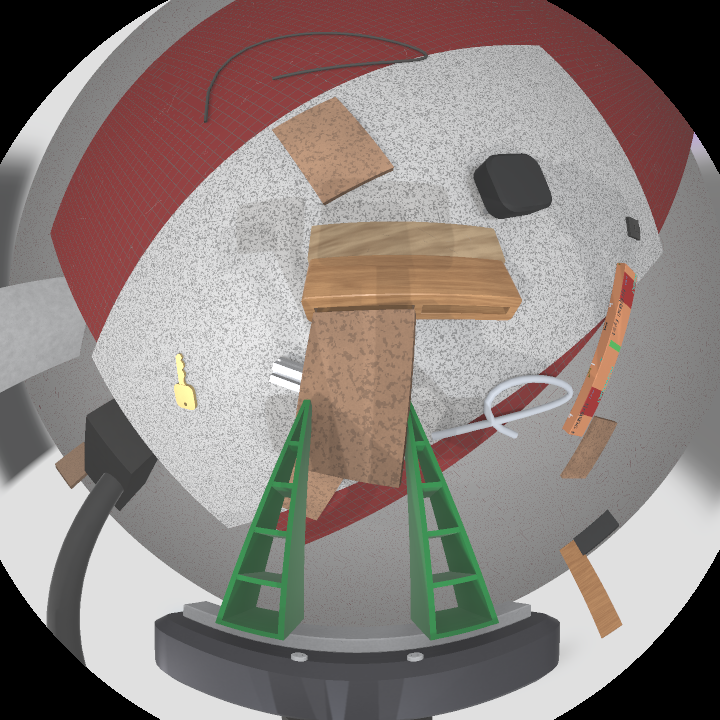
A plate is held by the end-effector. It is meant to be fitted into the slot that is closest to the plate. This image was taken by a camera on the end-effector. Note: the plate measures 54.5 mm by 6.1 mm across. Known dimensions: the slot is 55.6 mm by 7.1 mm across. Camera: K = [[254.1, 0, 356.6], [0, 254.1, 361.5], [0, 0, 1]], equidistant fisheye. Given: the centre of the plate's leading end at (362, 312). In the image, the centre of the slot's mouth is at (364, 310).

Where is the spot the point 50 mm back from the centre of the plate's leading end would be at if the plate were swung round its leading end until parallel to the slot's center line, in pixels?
(362, 406)
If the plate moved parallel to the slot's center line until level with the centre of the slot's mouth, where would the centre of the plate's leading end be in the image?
(362, 301)
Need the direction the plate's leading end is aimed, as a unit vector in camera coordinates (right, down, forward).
[0.12, -0.96, 0.24]
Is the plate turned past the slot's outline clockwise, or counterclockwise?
counterclockwise
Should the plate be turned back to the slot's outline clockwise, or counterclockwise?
clockwise
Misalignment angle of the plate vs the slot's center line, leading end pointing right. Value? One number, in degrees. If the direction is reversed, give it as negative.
6.9
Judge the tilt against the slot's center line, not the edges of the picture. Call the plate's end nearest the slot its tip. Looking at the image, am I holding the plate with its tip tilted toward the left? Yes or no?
No
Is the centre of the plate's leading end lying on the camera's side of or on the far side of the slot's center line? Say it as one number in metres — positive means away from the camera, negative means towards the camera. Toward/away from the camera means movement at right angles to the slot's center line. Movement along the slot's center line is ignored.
-0.0071
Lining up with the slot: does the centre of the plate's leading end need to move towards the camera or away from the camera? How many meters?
Away, 0.0071 m
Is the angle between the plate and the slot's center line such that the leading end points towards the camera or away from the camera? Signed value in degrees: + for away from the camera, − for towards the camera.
-14.6
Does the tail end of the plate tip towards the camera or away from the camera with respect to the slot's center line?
Away
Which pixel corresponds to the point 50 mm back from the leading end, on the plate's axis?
(350, 410)
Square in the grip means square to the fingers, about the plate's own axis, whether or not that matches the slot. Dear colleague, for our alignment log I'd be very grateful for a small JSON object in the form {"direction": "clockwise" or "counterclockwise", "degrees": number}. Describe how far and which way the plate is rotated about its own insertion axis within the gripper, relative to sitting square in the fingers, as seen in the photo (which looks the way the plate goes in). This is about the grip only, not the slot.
{"direction": "counterclockwise", "degrees": 18.8}
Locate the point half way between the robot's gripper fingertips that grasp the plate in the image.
(357, 405)
